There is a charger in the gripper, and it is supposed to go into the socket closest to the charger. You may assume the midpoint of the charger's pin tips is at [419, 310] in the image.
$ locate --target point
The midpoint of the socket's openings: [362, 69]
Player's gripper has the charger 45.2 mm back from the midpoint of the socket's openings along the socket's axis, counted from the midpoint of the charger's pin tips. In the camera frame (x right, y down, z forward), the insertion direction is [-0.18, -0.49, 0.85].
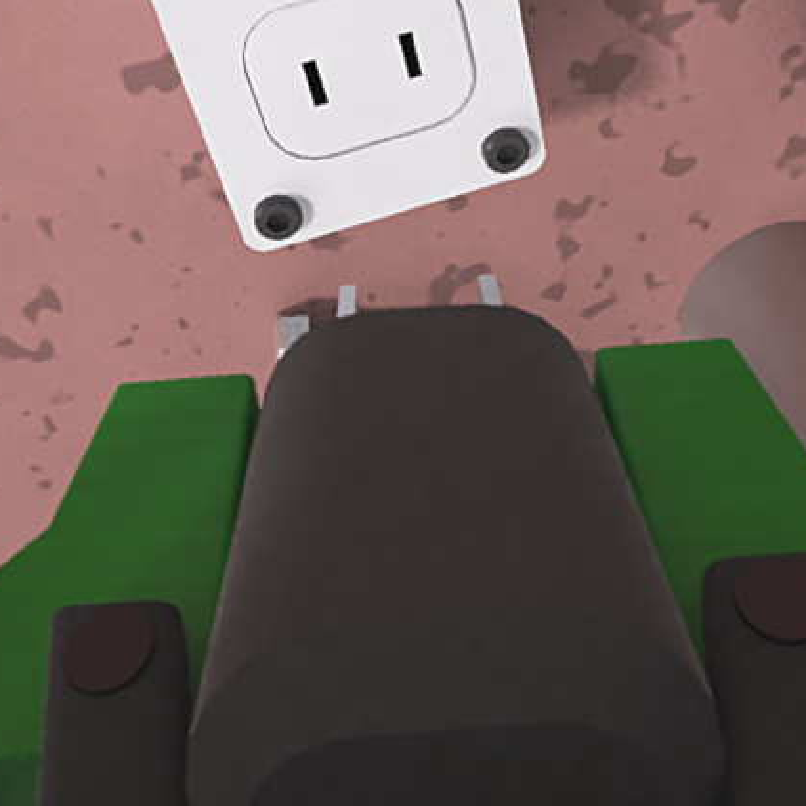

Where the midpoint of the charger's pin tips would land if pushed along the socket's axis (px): [351, 83]
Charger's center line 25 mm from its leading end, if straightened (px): [486, 531]

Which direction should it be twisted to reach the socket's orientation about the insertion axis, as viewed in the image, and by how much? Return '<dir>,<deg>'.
counterclockwise,10

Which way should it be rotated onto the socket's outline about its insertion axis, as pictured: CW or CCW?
CCW

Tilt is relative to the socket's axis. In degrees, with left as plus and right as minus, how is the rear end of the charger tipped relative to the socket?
+5°

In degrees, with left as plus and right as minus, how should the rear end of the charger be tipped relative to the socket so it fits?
-5°

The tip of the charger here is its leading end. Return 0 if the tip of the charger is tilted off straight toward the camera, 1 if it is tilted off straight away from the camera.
1

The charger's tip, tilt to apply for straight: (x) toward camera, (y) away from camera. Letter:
x

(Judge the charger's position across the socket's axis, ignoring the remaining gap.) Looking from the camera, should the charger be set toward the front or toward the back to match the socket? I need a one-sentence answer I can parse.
It should be set toward the front.

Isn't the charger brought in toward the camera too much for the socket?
No
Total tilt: 18°
